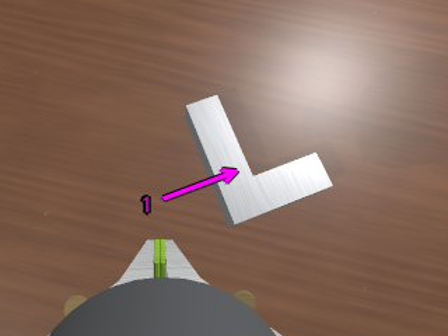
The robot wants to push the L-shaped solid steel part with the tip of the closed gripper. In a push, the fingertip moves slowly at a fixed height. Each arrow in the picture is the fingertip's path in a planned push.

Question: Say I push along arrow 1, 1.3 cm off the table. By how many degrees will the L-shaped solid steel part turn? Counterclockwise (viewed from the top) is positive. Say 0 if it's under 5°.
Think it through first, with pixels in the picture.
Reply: The push goes from (164, 198) to (235, 171).
In the picture, it goes mostly right.
The center of mass is at (245, 168).
The push's line passes through the center of mass.
Pushing right, through the center of mass, slides it with almost no turn.
Answer: 0
